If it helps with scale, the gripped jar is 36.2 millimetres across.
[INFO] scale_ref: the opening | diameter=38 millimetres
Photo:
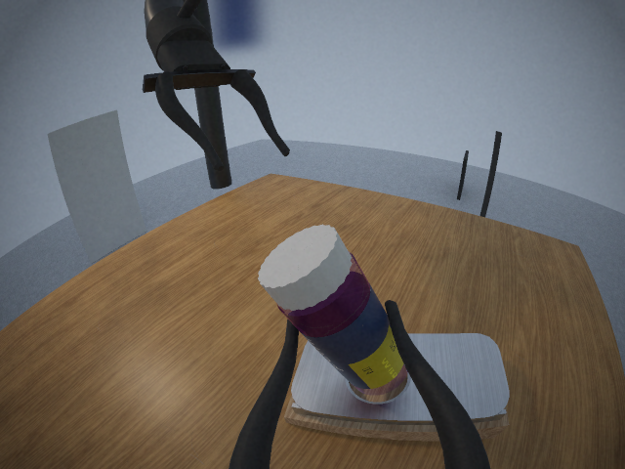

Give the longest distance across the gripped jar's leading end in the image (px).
56
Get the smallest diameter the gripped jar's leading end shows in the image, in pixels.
44
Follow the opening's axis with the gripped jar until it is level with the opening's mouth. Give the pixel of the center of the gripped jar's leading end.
[379, 381]
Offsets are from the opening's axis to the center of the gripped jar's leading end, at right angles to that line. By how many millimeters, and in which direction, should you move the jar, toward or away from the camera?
5 mm away from the camera
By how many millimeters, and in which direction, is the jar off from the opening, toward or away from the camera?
5 mm toward the camera
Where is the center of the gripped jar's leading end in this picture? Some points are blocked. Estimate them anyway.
[380, 368]
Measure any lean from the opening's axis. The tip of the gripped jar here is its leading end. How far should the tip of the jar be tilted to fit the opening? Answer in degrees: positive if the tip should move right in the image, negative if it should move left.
-21°
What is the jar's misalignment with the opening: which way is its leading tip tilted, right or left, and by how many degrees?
Right, 21 degrees
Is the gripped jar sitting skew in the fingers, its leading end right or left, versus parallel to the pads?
right
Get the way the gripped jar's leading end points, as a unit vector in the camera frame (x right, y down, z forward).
[0.48, 0.76, 0.45]
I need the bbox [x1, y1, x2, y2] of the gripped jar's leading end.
[355, 344, 407, 393]
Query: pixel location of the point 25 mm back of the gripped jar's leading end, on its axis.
[364, 347]
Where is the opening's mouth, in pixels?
[378, 374]
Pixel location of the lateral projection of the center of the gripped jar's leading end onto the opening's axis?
[379, 361]
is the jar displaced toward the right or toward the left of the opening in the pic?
toward the right
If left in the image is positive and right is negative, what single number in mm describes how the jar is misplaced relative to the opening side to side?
-1 mm
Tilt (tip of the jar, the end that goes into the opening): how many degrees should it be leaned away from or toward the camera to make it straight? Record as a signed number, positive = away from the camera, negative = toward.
-5°
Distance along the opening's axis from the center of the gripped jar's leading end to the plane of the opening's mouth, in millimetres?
16 mm
